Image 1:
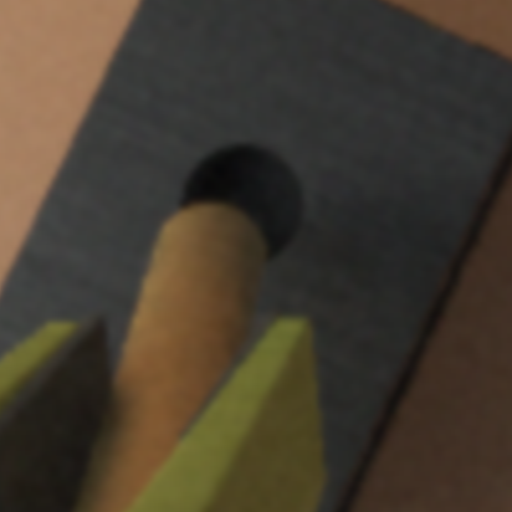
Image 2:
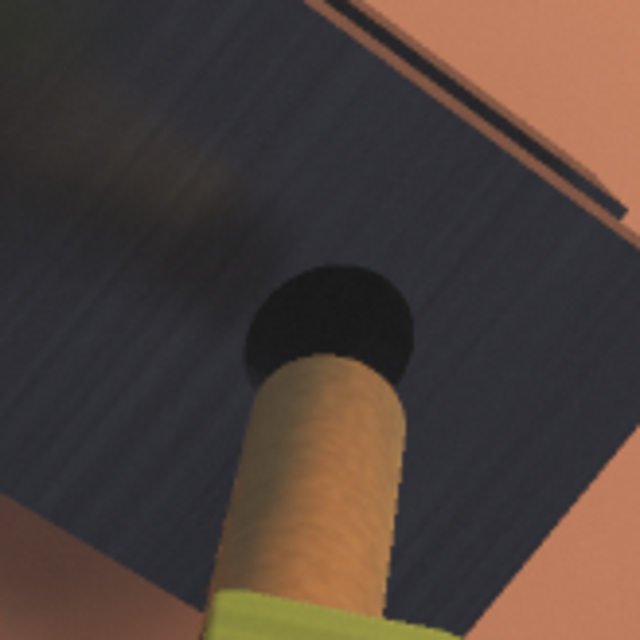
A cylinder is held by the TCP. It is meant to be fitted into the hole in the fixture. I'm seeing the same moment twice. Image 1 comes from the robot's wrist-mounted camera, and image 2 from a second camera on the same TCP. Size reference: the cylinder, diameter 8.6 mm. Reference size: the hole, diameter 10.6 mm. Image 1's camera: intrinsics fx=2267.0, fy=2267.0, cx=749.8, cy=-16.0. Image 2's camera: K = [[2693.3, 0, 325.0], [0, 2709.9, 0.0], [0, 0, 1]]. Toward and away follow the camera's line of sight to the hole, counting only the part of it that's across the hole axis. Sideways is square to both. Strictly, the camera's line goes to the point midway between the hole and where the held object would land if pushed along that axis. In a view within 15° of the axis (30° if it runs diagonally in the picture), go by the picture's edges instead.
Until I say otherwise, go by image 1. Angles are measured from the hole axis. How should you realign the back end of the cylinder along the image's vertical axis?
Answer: Tilt it up
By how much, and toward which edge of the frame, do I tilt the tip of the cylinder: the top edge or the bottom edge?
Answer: 20° toward the bottom edge
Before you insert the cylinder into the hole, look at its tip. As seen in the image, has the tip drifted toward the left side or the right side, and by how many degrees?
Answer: The left side, 7 degrees
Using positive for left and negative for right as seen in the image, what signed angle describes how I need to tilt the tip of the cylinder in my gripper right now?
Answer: -7°
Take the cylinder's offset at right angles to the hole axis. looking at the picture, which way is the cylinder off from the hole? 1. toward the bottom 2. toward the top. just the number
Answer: 1
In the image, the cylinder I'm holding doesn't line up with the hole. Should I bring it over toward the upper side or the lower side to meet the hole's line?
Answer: upper
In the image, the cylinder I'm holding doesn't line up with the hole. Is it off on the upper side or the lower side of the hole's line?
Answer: lower
